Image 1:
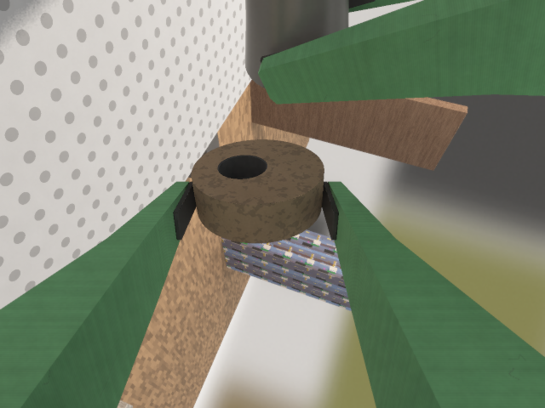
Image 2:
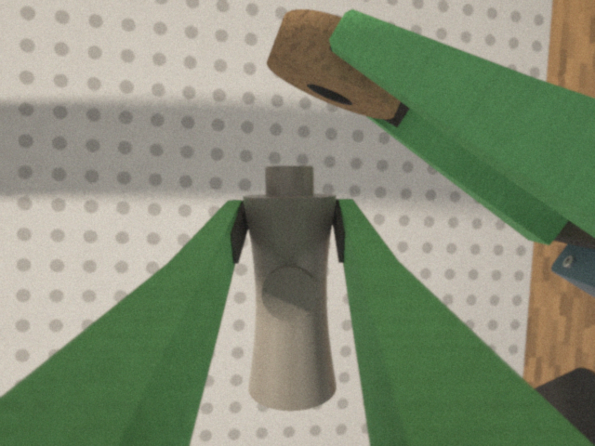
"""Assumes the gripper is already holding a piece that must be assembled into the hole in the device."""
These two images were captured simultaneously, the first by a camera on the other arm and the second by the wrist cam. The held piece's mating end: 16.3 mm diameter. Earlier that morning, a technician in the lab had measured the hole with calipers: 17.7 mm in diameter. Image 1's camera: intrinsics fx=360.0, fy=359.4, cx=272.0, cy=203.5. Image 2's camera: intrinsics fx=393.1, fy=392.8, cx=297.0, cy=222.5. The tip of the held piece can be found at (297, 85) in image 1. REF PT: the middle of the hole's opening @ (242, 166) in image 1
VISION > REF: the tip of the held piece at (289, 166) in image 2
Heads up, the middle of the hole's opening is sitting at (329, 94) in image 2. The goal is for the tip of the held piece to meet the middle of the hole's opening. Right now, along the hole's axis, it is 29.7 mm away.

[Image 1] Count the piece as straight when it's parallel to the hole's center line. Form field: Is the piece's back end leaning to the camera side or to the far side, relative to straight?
The back end leans 23° to the camera side.
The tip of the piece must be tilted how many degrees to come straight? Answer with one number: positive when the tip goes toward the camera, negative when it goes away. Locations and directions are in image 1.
+23°
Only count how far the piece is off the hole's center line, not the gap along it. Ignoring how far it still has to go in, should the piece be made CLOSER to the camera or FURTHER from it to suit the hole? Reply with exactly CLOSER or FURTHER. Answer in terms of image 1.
FURTHER
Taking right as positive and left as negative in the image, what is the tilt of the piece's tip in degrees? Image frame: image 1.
3°
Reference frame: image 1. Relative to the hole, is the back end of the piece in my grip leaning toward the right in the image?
No
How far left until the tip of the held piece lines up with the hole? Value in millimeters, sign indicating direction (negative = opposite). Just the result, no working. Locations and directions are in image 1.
20
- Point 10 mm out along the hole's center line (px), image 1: (240, 141)
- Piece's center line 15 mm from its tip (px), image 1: (296, 42)
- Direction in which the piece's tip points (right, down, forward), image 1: [0.07, 0.53, 0.84]
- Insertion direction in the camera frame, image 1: [0.02, 0.82, 0.57]
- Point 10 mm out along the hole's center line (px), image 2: (319, 120)
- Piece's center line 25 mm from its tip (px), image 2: (290, 240)
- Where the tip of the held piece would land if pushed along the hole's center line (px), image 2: (324, 80)
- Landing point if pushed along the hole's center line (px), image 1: (295, 166)
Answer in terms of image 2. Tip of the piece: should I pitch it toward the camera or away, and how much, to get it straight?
Toward, 2°
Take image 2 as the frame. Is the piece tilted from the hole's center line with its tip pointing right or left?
Left
